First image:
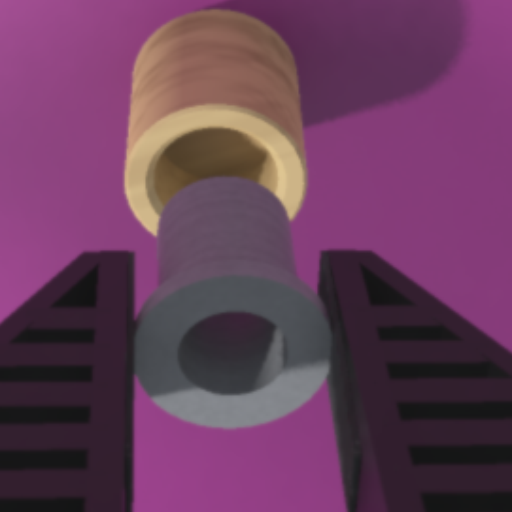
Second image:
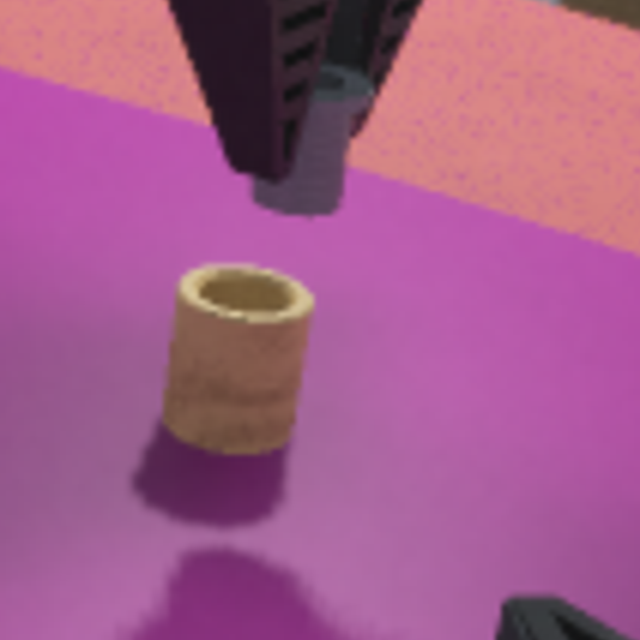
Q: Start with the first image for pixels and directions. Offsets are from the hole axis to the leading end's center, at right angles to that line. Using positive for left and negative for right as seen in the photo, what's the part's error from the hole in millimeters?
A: -0.7 mm

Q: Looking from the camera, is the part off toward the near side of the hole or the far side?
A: Near side

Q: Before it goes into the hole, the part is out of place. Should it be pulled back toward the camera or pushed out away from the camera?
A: Pushed out

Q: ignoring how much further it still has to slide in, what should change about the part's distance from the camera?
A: make it farther

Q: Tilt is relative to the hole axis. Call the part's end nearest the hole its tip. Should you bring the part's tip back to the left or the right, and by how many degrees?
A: The right, 2°

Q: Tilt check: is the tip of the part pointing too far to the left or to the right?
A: left

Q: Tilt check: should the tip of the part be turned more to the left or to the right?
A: right
